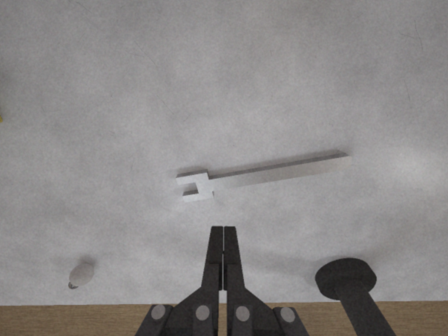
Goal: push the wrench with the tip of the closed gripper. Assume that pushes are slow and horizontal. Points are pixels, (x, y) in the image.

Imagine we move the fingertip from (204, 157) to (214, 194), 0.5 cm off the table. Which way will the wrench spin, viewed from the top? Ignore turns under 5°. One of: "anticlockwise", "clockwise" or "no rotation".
anticlockwise
